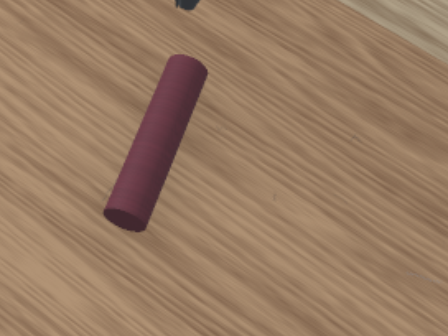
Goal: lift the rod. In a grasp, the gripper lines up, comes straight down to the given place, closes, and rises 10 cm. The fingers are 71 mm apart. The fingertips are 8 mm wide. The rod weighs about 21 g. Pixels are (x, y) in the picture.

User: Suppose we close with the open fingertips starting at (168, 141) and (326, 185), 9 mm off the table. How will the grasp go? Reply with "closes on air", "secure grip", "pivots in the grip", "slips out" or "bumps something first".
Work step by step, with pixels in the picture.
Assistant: Way in: a finger hits the rod at (159, 123).
Answer: bumps something first
